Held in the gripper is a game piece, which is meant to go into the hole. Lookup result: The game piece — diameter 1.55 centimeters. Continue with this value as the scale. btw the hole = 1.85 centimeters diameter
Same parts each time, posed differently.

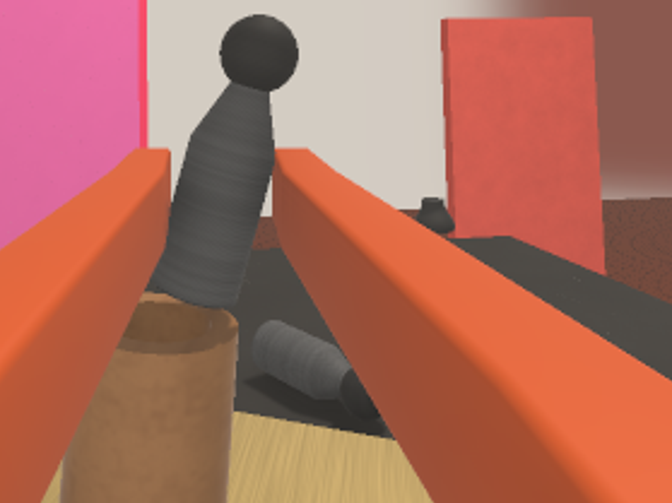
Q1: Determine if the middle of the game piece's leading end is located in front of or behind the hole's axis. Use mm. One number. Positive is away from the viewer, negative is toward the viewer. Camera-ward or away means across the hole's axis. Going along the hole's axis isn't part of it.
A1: 4

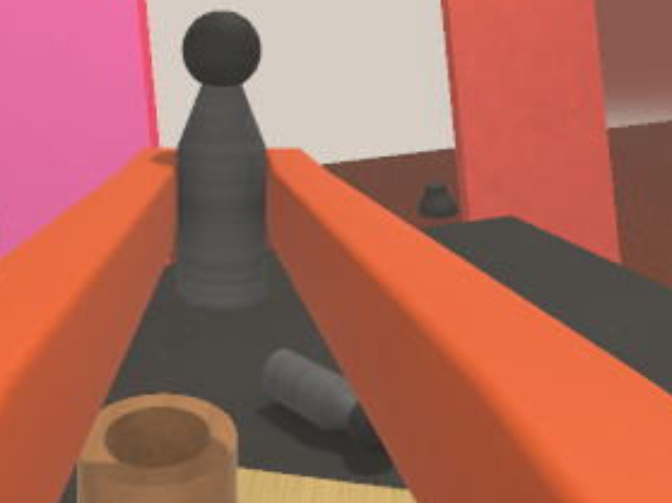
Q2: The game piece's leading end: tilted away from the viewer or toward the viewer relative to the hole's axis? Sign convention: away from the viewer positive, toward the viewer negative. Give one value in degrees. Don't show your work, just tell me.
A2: 0
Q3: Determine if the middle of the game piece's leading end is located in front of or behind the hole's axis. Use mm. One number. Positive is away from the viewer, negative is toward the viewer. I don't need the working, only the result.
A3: 1

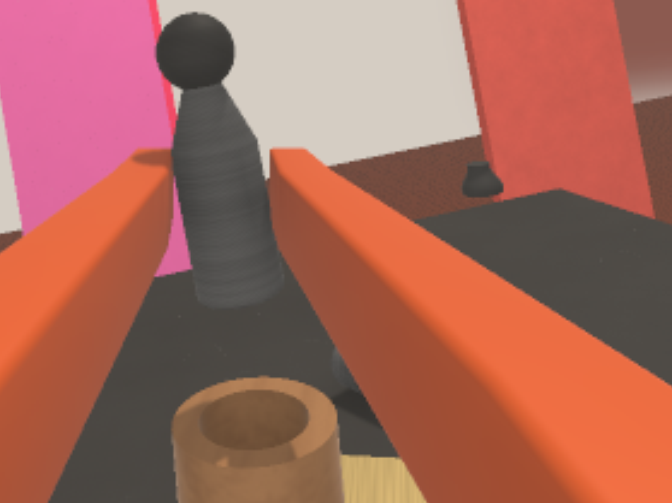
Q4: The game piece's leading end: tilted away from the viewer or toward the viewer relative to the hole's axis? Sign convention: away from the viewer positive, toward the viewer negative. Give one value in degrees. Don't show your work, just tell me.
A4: 0
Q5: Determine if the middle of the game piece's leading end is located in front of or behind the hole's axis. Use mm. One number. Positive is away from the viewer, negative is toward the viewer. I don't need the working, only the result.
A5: 5

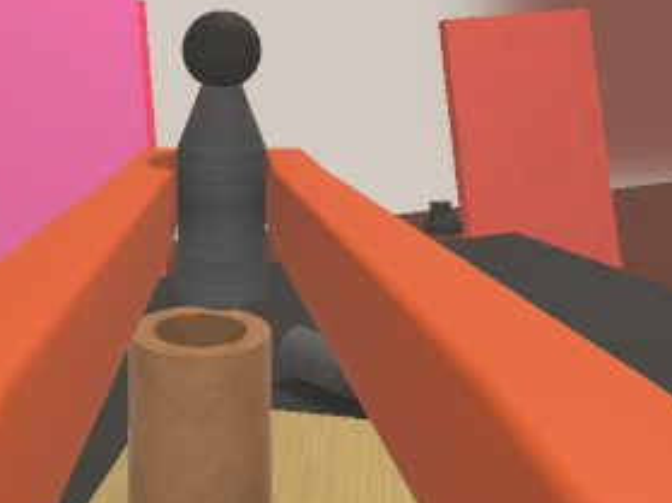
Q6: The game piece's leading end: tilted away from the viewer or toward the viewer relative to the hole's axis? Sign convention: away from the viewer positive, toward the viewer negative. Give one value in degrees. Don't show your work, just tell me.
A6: 4
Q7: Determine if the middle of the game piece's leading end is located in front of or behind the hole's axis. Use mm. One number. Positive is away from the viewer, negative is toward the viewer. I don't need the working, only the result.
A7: -17

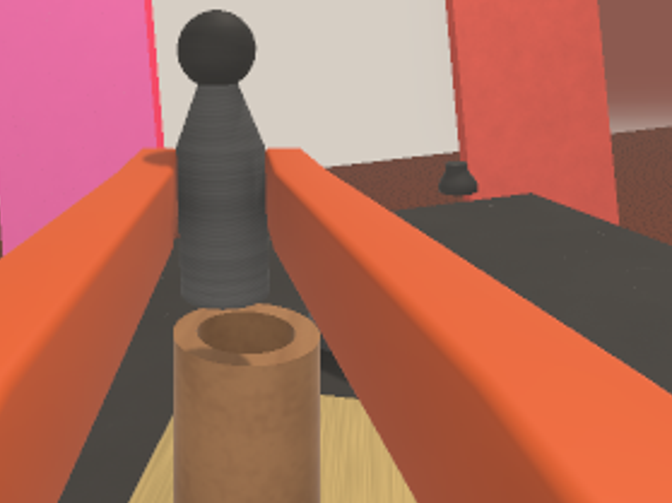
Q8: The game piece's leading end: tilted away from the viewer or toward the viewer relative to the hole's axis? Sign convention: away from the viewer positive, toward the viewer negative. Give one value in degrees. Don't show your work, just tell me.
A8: -1
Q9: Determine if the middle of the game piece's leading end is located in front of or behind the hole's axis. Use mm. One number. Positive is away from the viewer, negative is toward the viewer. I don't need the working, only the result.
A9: -11
